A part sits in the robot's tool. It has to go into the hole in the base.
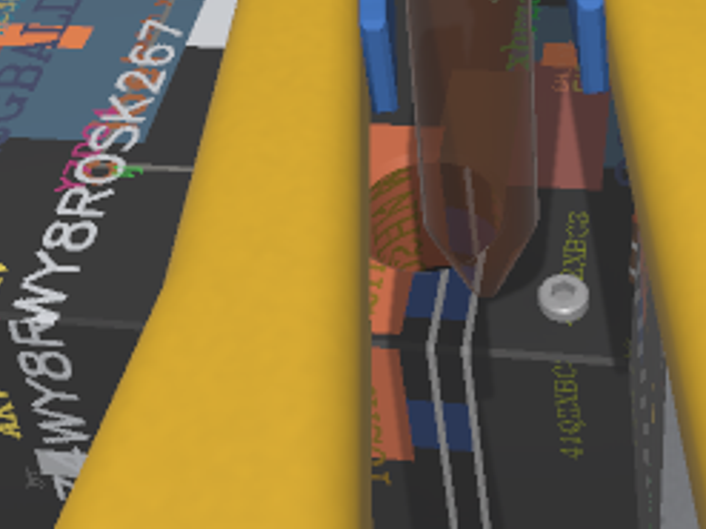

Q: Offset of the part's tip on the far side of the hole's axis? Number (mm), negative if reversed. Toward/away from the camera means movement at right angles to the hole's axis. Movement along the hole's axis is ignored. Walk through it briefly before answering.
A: Leading end at [484, 286], hole at [427, 209]
Gap along the axis ≈ 1.4 mm
Pushed straight in, it lands at [486, 299]
Its miss has a component of 96.5 px toward the camera
Scale that way ≈ 9.02 px/mm
Offset = 96.5 / 9.02 = 10.7 mm
So: -10.7
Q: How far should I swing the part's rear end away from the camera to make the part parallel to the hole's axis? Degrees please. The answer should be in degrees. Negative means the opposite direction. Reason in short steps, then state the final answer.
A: Leading end at [484, 286]
20 mm back along its center line: [474, 99]
If it were straight, that would be at [463, 95]
The difference has a component of 4.9 px toward the camera
At about 8.99 px/mm, that's 4.9 / 8.99 = 0.5 mm
Its rear end leans asin(0.5 / 20) = 1° that way, so its leading end points away from the camera
So: 1
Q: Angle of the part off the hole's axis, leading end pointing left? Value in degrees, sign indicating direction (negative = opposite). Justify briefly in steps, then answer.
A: Leading end at [484, 286]
20 mm back along its center line: [474, 99]
If it were straight, that would be at [463, 95]
The difference has a component of 9.8 px right
At about 13.23 px/mm, that's 9.8 / 13.23 = 0.7 mm
Its rear end leans asin(0.7 / 20) = 2° that way, so its leading end points left
So: 2
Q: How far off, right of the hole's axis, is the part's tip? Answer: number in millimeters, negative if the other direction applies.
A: 4.0
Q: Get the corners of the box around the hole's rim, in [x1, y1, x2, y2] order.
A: [354, 156, 501, 266]
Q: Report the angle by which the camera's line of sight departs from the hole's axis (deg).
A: 46°
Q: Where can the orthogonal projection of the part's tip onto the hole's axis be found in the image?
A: [426, 196]
